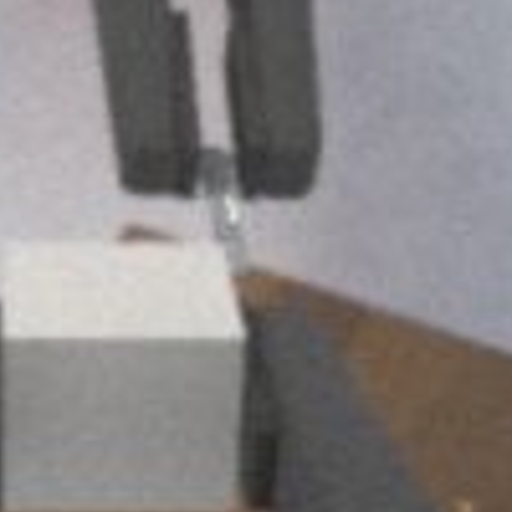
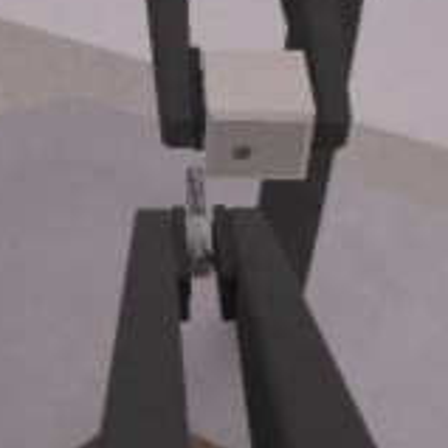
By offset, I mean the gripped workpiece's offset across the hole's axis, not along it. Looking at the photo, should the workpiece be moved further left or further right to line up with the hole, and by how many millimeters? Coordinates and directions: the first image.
Further left, 10 mm
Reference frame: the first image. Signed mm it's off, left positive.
-10 mm
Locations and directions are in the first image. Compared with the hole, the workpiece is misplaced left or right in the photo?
Right
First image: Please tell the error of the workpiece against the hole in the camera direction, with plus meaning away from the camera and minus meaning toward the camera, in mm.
-1 mm
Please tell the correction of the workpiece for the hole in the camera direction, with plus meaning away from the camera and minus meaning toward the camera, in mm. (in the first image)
+1 mm
